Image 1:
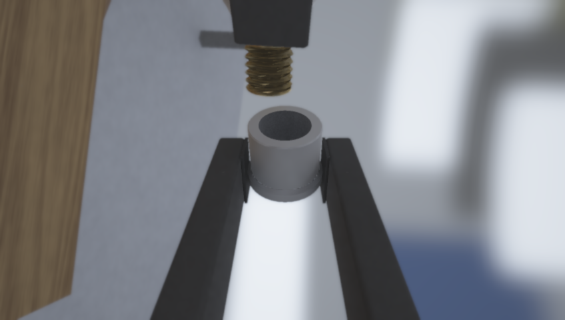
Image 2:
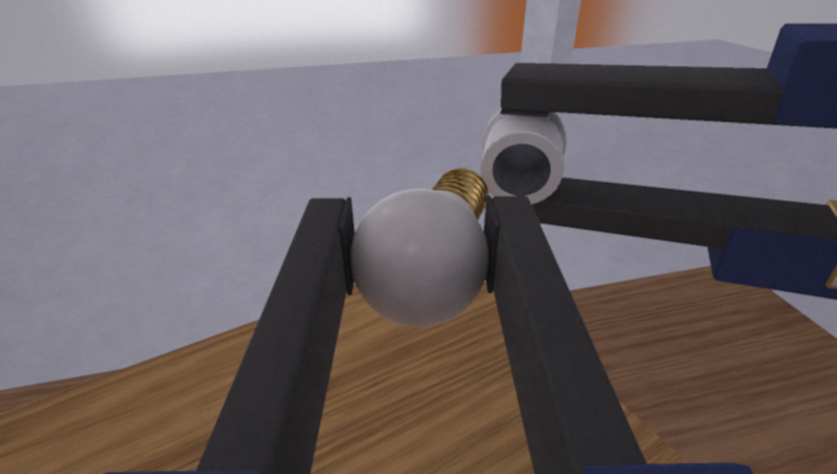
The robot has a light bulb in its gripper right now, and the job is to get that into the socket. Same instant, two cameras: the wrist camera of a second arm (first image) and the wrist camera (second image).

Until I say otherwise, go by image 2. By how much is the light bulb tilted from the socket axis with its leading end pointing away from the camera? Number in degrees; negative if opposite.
0

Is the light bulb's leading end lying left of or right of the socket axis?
left

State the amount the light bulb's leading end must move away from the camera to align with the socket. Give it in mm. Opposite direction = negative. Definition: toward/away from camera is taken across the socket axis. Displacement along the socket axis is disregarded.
-8

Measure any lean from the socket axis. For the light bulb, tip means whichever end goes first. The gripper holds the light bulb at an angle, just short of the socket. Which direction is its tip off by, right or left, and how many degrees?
Right, 9 degrees

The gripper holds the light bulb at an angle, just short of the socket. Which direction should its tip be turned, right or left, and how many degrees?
Left, 9 degrees
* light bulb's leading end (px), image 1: (269, 89)
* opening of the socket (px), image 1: (285, 124)
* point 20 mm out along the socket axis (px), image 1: (285, 66)
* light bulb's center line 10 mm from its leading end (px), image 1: (269, 61)
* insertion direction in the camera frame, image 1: [0.00, 0.75, 0.66]
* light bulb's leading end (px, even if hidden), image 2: (463, 191)
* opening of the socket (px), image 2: (521, 170)
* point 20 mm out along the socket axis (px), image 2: (518, 203)
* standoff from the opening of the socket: 4 mm
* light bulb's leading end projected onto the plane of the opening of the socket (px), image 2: (465, 185)
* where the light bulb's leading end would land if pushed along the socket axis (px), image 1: (269, 98)
